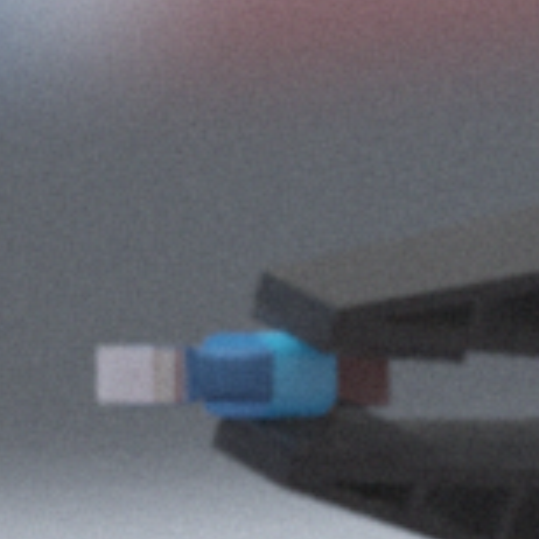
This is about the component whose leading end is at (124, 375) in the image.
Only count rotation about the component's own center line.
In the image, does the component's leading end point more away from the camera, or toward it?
Toward

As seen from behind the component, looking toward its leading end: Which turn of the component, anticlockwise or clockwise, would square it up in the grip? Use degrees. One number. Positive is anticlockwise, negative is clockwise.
21

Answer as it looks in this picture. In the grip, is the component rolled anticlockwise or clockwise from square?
Anticlockwise

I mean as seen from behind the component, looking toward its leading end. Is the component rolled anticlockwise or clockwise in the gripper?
Clockwise
